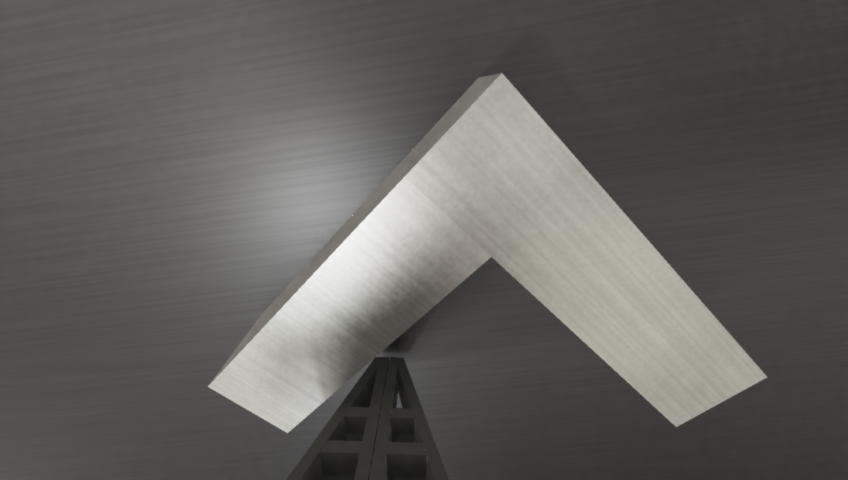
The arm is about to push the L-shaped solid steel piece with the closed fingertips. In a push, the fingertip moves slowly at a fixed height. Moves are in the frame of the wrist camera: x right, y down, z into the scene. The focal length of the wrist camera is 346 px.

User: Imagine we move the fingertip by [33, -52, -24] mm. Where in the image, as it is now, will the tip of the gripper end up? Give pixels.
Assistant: [524, 178]

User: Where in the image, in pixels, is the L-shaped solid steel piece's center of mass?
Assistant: [476, 272]

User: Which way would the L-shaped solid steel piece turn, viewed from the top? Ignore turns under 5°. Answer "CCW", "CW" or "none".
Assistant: none

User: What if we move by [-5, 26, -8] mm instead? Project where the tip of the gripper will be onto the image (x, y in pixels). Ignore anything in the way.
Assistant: [369, 474]

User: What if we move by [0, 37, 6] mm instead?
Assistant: [391, 479]
